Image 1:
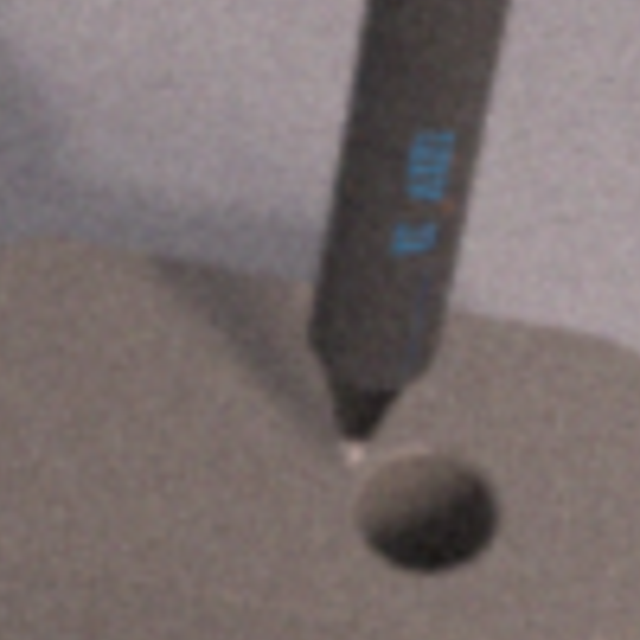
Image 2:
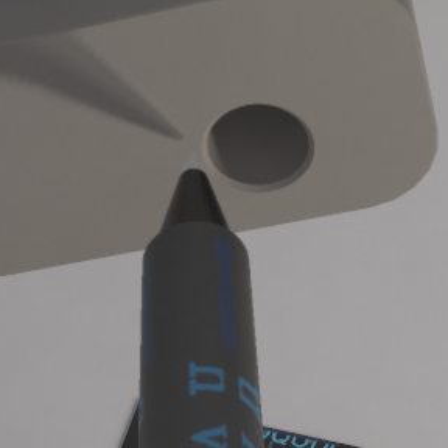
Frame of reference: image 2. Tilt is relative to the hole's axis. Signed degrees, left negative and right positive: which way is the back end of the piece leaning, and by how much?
+3°

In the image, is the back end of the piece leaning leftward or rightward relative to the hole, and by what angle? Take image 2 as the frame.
Rightward, 3°

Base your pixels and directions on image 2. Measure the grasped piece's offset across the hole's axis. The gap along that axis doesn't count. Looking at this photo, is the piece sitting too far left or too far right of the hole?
It's sitting too far left.

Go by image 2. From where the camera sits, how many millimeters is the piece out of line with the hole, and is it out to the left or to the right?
8.8 mm, to the left

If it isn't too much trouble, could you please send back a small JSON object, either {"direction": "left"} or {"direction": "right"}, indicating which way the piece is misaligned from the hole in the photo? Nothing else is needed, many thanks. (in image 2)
{"direction": "left"}

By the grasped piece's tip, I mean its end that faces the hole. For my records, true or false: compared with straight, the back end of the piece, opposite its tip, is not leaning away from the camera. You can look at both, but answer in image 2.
True
